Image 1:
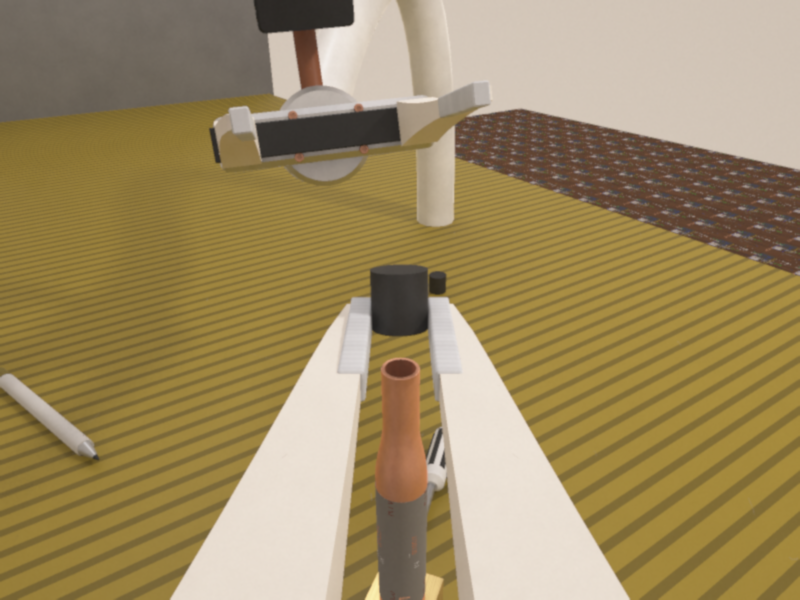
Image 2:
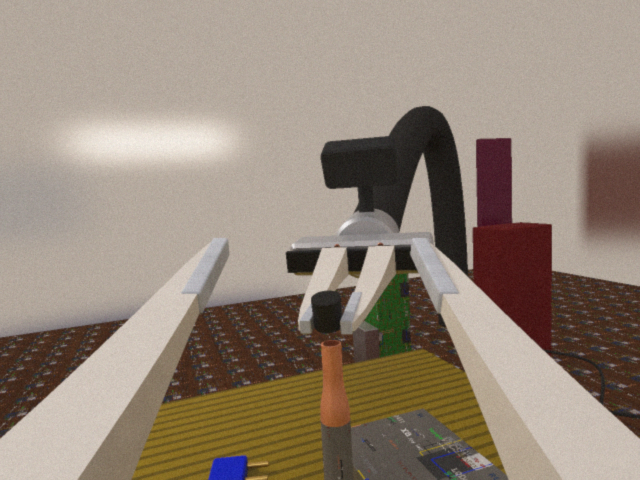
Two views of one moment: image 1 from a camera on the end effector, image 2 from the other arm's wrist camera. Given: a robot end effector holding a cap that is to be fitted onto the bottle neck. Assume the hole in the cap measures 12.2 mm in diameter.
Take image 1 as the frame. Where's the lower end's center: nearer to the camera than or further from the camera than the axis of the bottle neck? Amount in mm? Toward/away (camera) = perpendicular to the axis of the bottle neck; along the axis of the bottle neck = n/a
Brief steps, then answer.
Image 1: lower end at [400, 328], bottle neck at [400, 368]
Image 2: lower end at [328, 325], bottle neck at [331, 343]
Let g be the gap along the axis, d the offset away from image 1's camera, and s the offset to the right in image 1
s ≈ 0.0 mm
In image 1 it looks 10.5 mm out along the axis: 0.82 g + 0.57 d = 10.5
In image 2 it looks 9.2 mm out along the axis: 0.94 g - 0.33 d + 0.07 s = 9.2
Solving: g = 10.8 mm, d = 2.9 mm
Answer: 2.9 mm further
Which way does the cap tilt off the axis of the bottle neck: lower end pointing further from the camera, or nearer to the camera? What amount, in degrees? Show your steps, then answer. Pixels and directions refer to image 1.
If it were straight, the cap would be seen about 59° from end-on
It's seen about 74° from end-on
Its rear end leans 74 - 59 = 15° further from the camera, so its lower end points nearer to the camera
Answer: 15° nearer
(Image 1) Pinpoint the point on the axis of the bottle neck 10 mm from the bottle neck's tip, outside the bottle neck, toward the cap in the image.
[400, 337]
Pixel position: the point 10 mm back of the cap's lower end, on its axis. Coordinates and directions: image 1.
[399, 292]
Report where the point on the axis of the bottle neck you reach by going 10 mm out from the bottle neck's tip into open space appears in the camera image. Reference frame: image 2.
[330, 325]
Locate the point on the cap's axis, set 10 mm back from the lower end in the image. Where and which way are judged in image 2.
[327, 308]
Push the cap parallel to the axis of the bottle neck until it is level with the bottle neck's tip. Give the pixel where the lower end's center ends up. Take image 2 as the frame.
[330, 345]
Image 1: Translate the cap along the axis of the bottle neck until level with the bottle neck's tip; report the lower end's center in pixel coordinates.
[400, 362]
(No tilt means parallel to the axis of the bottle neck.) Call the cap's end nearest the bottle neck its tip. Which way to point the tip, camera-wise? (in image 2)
Toward the camera.
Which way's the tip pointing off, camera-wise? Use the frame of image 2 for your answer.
Away from the camera.
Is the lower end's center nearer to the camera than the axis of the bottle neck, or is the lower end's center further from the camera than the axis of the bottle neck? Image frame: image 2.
Nearer
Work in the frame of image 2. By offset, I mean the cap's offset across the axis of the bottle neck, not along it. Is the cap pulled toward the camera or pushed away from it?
pulled
